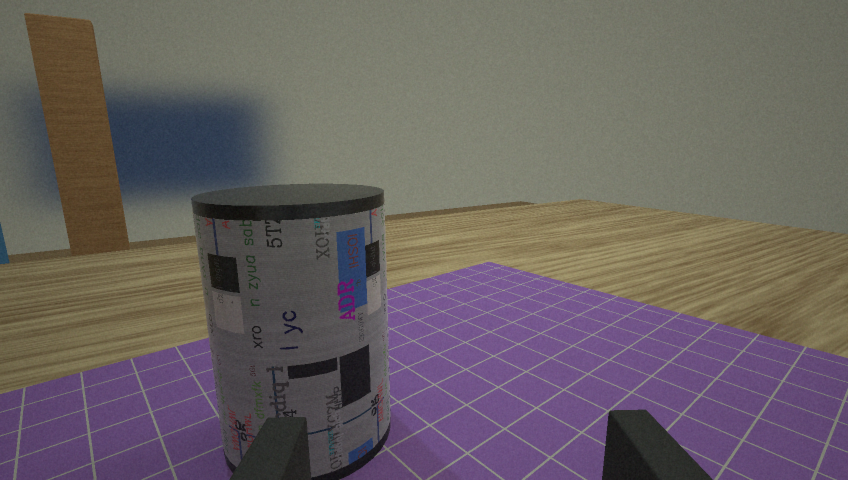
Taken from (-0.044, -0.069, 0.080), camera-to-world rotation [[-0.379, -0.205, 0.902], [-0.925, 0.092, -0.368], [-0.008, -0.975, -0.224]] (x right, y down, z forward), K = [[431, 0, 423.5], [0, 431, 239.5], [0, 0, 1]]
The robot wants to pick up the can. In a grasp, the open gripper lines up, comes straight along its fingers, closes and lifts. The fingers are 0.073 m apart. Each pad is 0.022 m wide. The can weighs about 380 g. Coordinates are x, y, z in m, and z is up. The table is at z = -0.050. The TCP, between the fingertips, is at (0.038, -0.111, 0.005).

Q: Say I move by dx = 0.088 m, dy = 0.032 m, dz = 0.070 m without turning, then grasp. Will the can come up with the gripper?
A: No.

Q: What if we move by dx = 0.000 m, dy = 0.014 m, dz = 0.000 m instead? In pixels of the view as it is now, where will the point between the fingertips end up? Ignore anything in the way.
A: (404, 469)

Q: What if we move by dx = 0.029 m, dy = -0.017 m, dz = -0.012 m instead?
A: (463, 413)

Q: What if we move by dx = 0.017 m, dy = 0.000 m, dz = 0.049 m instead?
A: (431, 244)

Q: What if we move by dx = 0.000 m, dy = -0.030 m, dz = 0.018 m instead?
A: (561, 363)
